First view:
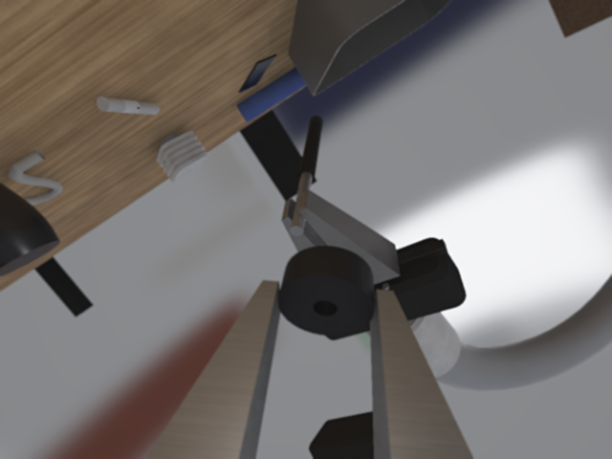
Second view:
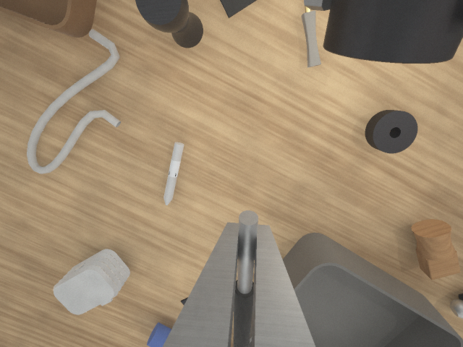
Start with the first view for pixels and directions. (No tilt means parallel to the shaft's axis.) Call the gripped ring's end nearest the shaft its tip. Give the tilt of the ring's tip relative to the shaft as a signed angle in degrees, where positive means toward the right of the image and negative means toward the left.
+2°

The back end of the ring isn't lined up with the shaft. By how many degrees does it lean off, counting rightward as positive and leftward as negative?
-2°

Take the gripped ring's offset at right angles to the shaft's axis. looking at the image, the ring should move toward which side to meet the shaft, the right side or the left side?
the left side

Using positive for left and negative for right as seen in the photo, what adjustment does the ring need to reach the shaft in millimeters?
+16.9 mm

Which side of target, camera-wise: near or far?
Near.

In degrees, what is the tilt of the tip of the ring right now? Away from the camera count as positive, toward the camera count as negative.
+2°

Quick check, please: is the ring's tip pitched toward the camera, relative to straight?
No

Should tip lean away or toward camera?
toward
